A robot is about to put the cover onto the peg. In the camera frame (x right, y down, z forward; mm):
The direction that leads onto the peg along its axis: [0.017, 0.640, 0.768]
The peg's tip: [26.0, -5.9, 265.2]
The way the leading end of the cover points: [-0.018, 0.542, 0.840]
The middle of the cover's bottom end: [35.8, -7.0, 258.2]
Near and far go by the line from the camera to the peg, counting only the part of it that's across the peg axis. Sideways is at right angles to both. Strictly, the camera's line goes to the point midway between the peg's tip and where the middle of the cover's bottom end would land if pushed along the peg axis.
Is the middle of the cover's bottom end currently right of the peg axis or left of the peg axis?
right

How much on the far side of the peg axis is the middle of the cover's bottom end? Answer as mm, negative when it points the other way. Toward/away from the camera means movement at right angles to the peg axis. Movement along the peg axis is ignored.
-2.0

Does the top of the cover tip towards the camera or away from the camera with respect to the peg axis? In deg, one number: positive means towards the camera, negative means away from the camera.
7

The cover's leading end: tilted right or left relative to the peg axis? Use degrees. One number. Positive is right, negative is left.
-3
